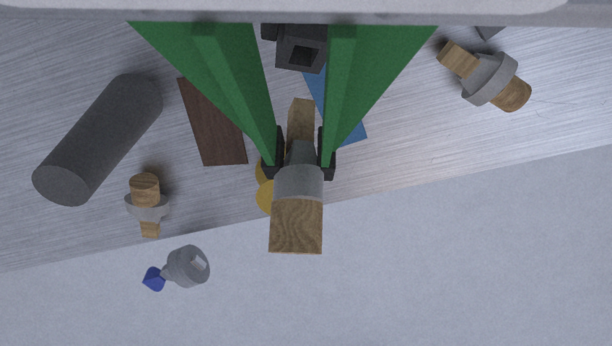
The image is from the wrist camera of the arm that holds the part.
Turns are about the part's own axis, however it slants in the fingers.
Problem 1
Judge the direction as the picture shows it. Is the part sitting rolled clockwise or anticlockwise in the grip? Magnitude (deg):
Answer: 15 degrees clockwise

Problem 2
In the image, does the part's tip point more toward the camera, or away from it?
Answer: away
